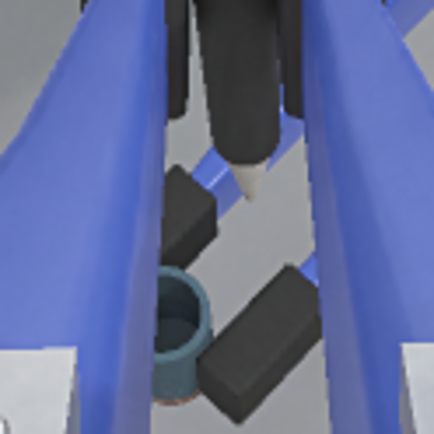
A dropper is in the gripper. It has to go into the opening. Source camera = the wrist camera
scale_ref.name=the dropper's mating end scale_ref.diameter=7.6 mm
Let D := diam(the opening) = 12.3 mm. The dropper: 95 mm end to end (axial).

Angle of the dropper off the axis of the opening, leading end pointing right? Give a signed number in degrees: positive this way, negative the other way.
1

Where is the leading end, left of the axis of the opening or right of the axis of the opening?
Right

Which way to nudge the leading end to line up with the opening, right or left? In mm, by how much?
Left, 15.0 mm

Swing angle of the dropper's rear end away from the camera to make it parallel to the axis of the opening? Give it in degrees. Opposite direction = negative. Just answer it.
1

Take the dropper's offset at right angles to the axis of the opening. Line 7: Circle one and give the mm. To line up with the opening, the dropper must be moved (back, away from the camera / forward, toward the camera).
Forward, toward the camera, 7.8 mm

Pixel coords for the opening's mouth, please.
(161, 313)

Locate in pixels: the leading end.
(250, 197)

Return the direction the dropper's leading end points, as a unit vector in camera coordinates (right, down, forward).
[0.03, 0.43, 0.90]

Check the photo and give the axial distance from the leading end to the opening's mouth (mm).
25.7 mm

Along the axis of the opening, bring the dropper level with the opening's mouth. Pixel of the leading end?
(252, 252)
